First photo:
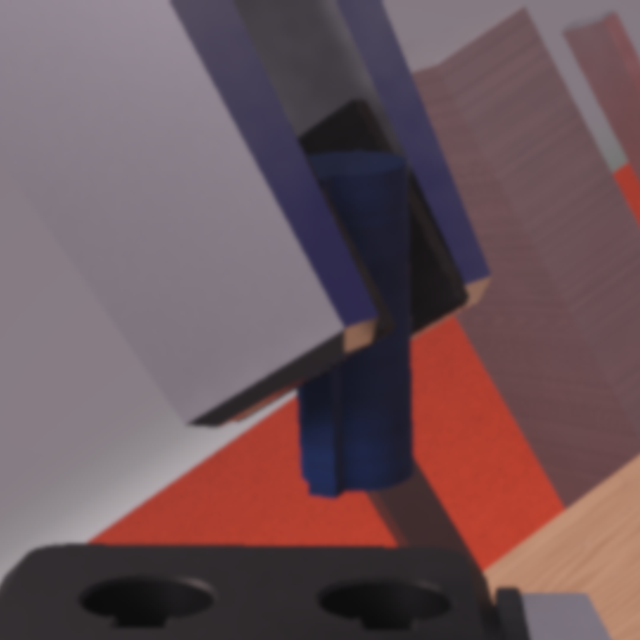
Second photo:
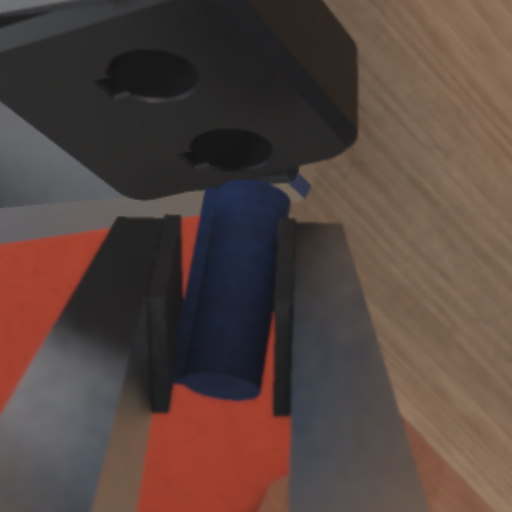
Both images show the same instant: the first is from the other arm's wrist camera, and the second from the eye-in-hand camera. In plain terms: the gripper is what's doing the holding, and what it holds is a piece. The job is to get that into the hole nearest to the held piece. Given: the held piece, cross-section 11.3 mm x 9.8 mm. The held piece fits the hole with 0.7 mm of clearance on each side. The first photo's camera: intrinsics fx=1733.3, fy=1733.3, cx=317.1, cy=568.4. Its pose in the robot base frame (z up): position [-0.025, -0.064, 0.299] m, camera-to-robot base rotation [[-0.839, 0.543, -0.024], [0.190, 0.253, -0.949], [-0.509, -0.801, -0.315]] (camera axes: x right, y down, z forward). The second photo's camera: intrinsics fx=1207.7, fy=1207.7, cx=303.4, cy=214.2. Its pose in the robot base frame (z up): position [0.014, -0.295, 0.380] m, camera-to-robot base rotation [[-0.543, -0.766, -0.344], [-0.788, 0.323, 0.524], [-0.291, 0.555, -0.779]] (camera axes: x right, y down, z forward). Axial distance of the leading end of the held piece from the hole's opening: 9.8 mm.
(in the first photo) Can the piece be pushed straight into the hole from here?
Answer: No. Tilt the piece's tail end 3 degrees right and 6 degrees farther from the camera, pivoting on its tip. Roll it 28 degrees counterclockwise, as seen from its tail end. Move the piece 2.6 mm right and 5.2 mm closer to the camera. Then guide it straight in.
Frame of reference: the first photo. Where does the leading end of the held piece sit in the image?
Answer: (357, 471)
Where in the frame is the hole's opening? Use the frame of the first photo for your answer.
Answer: (385, 599)
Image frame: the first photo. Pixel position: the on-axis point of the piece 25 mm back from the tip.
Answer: (346, 179)
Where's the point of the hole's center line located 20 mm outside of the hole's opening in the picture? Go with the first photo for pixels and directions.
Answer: (389, 366)
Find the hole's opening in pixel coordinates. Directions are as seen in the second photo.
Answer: (231, 151)
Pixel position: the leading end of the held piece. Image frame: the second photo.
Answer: (254, 198)
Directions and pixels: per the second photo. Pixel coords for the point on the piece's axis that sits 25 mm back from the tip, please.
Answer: (223, 377)
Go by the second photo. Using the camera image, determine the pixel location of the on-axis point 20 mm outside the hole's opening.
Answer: (224, 282)
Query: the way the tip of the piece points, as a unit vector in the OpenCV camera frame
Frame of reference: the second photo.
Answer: [0.13, -0.88, 0.45]
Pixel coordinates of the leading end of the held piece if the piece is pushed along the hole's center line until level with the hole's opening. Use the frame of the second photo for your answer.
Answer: (256, 134)
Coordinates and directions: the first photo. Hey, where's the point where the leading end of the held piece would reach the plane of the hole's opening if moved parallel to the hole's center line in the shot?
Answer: (356, 578)
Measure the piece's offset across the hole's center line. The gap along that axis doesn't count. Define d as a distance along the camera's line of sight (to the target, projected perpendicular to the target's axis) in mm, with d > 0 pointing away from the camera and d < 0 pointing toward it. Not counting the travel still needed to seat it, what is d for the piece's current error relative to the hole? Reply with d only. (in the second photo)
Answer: -4.8
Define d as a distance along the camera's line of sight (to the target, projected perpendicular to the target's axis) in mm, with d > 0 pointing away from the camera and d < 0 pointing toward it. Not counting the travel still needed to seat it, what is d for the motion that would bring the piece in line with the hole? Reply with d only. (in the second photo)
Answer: 4.8
